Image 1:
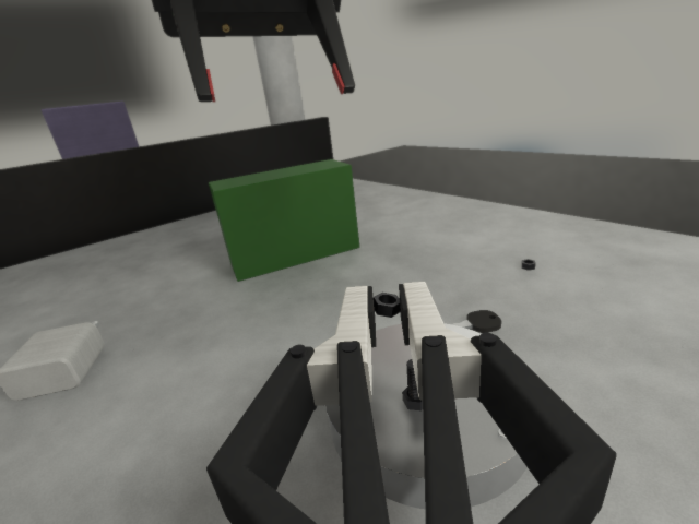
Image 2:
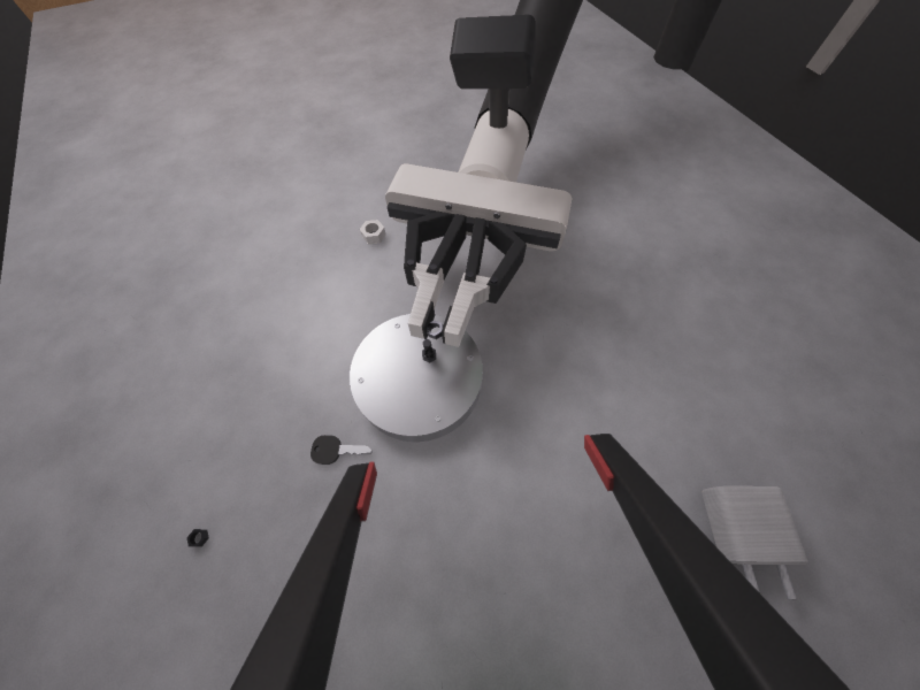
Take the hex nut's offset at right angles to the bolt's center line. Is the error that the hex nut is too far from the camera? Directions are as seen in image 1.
Yes
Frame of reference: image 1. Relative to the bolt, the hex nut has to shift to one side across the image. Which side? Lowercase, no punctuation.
right
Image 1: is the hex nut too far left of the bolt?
yes
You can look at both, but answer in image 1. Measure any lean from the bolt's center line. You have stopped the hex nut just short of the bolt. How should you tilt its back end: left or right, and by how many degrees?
Left, 10°
